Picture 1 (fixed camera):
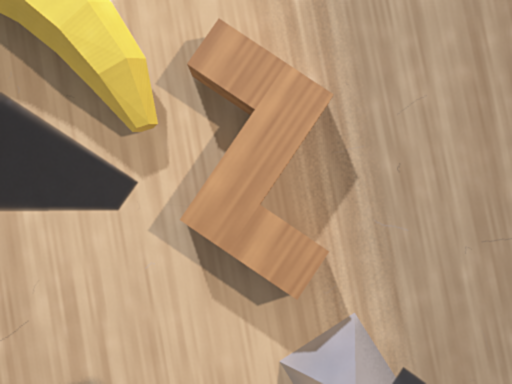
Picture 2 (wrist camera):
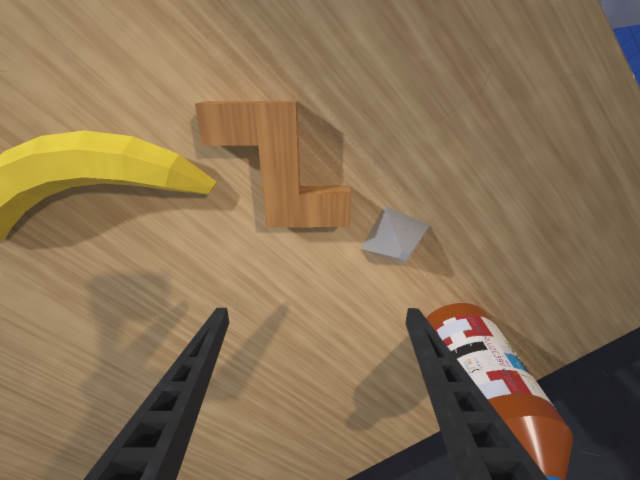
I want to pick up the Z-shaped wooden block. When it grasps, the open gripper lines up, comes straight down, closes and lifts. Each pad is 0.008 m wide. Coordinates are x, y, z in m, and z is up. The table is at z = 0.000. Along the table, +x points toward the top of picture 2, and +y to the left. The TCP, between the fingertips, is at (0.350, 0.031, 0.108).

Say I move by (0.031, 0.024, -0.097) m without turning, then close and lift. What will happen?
It's held firmly, and lifts cleanly.

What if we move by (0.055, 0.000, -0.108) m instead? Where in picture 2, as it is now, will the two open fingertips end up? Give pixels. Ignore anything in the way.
(260, 128) and (375, 129)

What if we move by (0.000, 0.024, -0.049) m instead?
(206, 253) and (339, 254)

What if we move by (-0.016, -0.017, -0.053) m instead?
(285, 274) and (410, 274)

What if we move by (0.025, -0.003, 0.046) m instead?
(176, 364) and (481, 364)

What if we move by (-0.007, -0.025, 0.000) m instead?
(292, 327) and (465, 328)

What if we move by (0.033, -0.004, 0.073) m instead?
(99, 468) and (576, 468)
